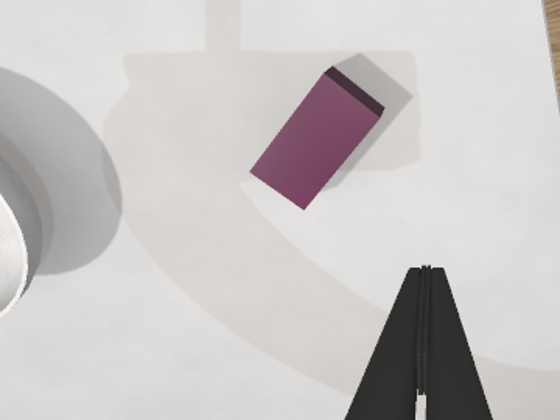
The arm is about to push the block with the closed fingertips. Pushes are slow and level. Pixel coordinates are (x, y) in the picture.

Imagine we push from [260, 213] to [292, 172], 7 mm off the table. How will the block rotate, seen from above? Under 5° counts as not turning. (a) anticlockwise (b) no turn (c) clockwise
b
